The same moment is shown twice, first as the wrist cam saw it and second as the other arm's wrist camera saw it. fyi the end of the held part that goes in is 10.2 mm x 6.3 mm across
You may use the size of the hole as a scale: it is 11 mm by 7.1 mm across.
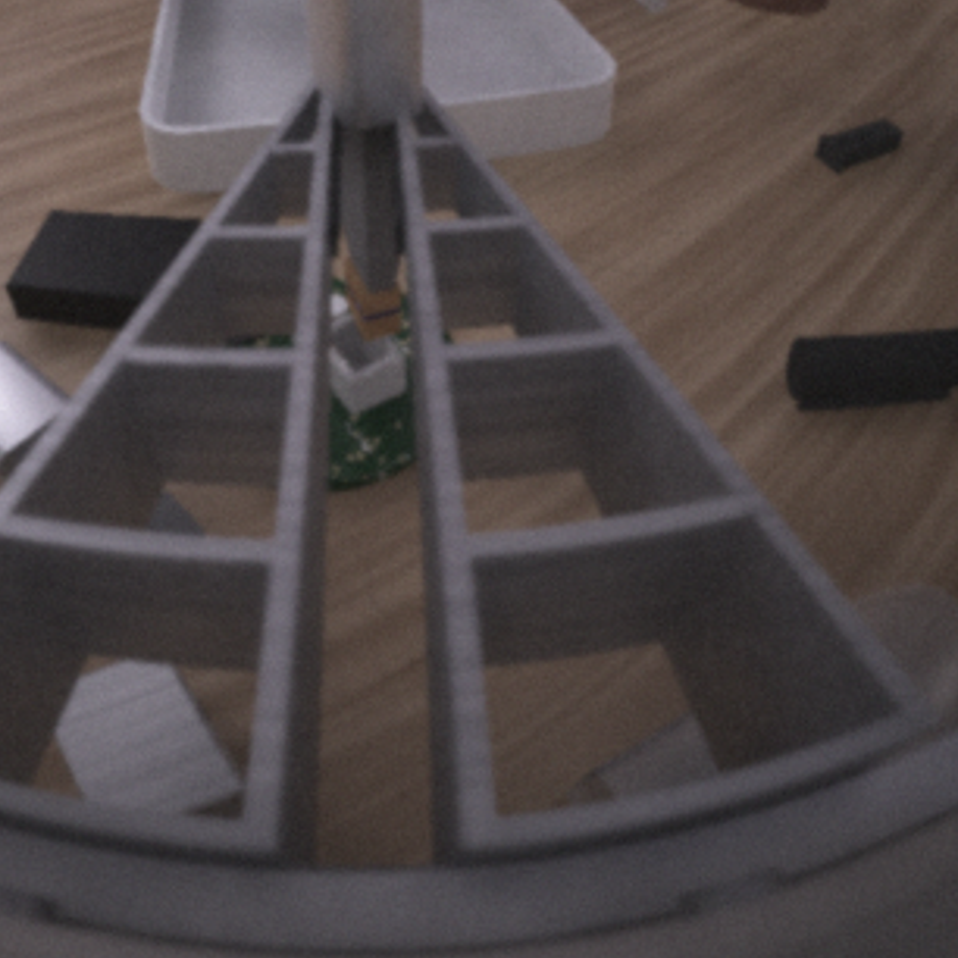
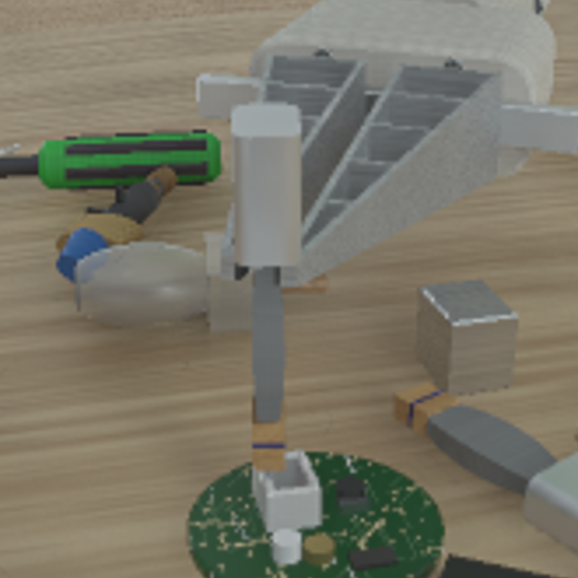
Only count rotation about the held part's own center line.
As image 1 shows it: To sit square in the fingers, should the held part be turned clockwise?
Yes

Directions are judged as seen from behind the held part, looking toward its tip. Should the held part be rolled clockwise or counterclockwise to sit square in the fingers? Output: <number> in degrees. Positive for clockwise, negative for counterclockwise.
+18

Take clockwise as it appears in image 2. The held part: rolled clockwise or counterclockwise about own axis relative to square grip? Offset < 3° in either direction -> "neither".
Counterclockwise

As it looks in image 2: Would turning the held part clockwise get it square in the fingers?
Yes
